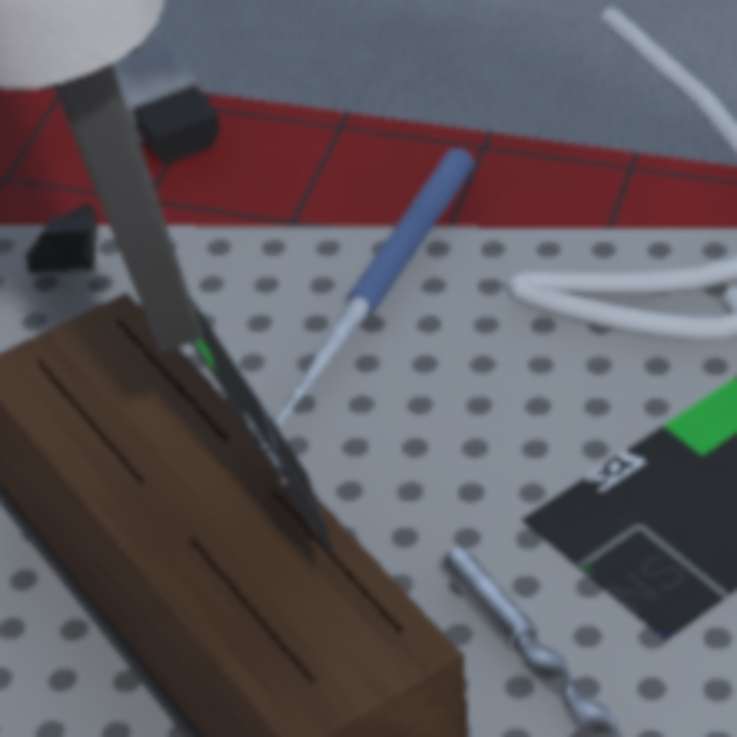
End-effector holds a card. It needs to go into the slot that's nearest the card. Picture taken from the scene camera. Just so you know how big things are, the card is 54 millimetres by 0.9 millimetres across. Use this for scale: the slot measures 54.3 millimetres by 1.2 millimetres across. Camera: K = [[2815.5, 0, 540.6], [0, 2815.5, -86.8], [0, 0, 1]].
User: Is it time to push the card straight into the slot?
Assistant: Not yet. Tilt the card's tail end 26 degrees right and 24 degrees toward the camera, pivoting on its bottom. Turn it 18 degrees counterclockwise, as seen from its tail end. Shift the card 3 mm right and 1 mm toward the camera. Then guide it straight in.
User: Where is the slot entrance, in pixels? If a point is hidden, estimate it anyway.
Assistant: x=335, y=558
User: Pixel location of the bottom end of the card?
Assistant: x=319, y=513
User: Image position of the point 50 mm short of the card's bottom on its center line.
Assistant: x=203, y=338
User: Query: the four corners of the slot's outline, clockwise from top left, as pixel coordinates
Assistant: x=274, y=494, x=278, y=492, x=400, y=626, x=396, y=628
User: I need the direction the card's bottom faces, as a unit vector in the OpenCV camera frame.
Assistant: [0.51, 0.84, 0.21]
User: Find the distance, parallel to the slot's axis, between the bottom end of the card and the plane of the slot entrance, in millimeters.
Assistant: 15 mm
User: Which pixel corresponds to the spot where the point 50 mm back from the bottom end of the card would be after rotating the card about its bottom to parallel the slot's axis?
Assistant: x=302, y=352
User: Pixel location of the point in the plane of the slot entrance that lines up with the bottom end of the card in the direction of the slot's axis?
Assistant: x=324, y=558
